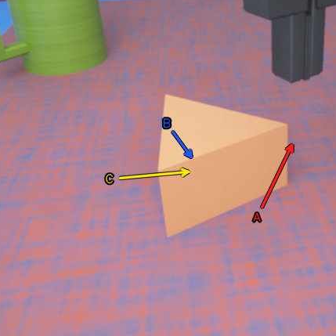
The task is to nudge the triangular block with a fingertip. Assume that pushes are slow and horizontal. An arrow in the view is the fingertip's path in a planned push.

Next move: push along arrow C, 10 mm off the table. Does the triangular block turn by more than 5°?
No
